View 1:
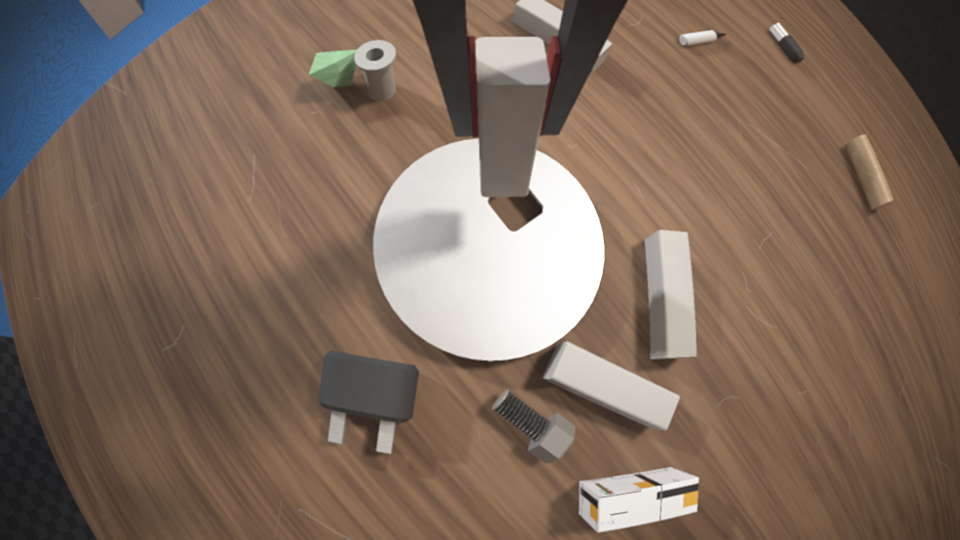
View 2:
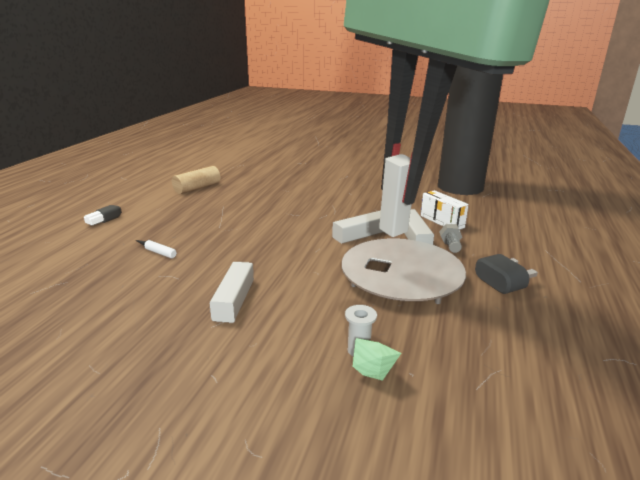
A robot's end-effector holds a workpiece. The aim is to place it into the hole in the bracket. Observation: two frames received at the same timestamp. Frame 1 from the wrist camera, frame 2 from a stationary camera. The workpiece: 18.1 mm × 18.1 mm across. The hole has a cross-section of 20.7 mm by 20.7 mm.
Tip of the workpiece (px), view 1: (503, 175)
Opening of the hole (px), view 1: (516, 204)
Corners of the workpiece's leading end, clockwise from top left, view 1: (479, 156), (525, 155), (528, 196), (480, 197)
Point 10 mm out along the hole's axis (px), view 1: (519, 196)
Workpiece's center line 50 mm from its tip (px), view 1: (509, 89)
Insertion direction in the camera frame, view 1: [-0.07, 0.24, 0.97]
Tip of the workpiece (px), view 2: (393, 229)
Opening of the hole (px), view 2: (378, 264)
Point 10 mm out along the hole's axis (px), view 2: (379, 255)
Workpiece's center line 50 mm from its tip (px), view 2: (399, 174)
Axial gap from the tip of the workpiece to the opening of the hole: 3.83 cm
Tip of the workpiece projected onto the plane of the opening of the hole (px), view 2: (390, 269)
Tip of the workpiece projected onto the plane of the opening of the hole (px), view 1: (492, 212)
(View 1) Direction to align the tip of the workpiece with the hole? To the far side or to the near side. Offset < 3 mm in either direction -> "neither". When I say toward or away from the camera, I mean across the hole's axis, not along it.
Far side
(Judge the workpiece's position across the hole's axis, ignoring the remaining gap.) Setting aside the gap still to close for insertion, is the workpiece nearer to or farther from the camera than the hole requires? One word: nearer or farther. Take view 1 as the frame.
nearer
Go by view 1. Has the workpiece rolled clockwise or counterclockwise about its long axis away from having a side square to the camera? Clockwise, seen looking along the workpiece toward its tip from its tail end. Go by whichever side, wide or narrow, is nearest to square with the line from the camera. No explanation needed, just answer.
Counterclockwise
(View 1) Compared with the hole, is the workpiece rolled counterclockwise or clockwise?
Clockwise
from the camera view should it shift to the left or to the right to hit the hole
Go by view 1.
to the right
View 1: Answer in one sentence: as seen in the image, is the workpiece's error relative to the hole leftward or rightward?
Its error is leftward.
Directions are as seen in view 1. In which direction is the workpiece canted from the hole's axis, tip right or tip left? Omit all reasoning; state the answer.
Right
